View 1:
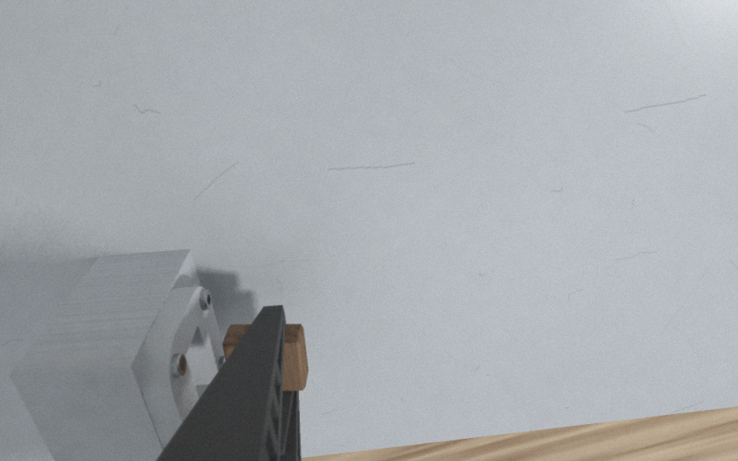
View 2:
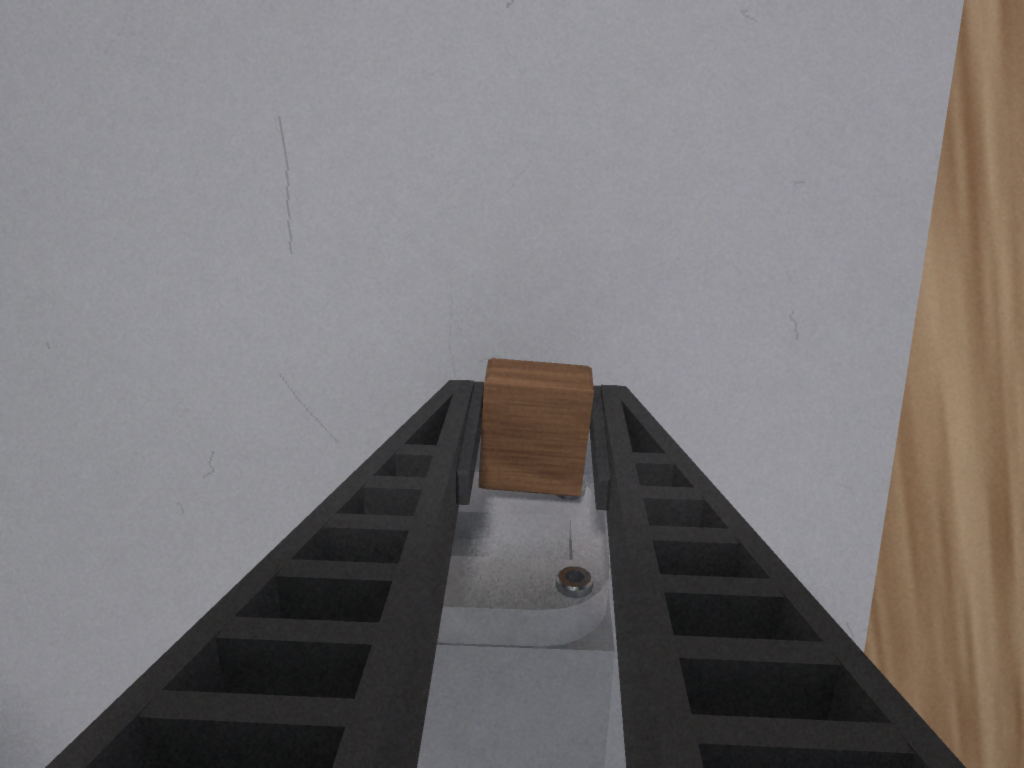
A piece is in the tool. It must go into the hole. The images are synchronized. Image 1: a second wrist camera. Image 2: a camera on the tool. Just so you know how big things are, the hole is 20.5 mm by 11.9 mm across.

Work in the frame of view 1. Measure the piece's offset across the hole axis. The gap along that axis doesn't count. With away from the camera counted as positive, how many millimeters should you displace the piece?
-8 mm
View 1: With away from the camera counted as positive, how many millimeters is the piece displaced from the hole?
8 mm
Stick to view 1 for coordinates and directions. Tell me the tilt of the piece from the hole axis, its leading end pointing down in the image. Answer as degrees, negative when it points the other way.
-3.6
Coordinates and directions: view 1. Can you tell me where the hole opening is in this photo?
(201, 370)
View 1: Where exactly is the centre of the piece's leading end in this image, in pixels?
(229, 357)
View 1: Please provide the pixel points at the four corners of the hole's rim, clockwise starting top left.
(198, 324), (215, 383), (205, 417), (185, 356)
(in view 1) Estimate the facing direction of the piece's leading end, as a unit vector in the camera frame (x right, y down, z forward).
[-1.00, 0.02, 0.05]
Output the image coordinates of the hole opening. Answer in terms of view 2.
(506, 534)
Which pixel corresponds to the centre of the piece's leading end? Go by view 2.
(529, 481)
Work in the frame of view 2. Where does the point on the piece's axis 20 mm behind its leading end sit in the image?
(539, 373)
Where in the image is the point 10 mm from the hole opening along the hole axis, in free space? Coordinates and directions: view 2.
(507, 480)
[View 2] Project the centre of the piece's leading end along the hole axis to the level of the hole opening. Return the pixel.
(529, 506)
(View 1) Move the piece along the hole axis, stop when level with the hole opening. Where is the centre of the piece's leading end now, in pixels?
(211, 359)
